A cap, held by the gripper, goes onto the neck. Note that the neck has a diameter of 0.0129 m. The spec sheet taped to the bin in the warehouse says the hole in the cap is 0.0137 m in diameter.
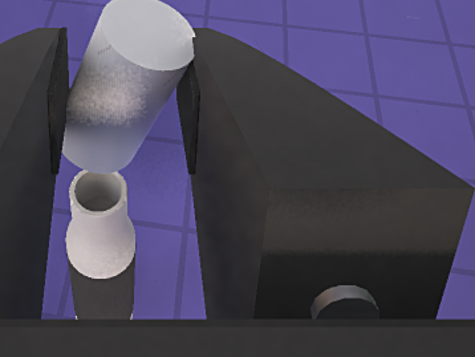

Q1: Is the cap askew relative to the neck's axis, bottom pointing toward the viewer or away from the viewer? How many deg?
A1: 1° away

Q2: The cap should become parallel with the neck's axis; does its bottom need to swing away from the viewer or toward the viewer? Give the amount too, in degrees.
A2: 1° toward

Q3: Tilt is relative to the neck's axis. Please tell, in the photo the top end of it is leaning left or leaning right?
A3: right

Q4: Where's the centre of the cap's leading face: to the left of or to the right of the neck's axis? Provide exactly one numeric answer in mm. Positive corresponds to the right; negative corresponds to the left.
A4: 0.0
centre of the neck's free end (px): (98, 190)
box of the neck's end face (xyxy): [69, 165, 127, 216]
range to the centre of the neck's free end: 14.2 cm
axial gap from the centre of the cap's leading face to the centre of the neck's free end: 20.0 mm
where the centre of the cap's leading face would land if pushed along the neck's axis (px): (98, 190)
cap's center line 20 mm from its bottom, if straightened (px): (92, 70)
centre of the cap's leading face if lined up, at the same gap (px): (95, 137)
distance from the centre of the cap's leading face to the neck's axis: 0.0 mm
